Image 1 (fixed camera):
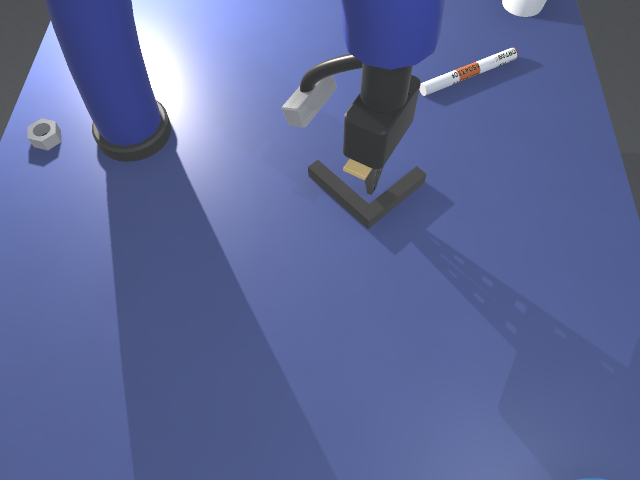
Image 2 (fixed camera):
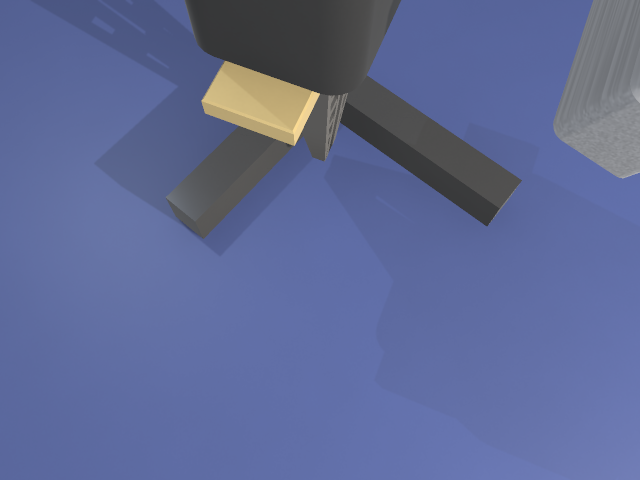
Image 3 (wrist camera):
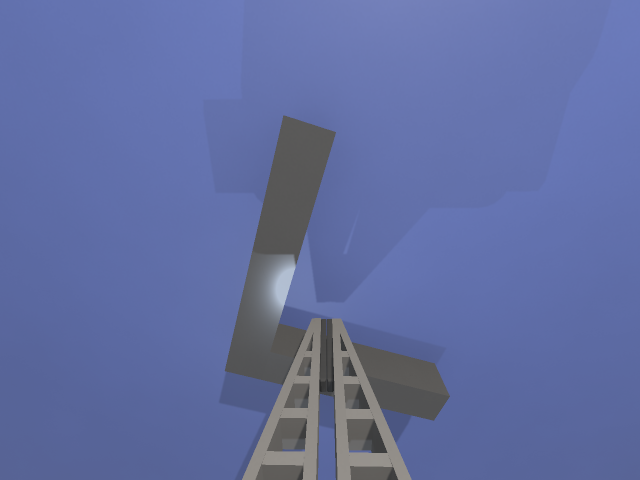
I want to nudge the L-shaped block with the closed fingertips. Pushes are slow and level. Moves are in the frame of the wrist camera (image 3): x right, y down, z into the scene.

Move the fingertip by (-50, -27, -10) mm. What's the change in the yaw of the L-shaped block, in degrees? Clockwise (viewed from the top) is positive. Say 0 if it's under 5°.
0
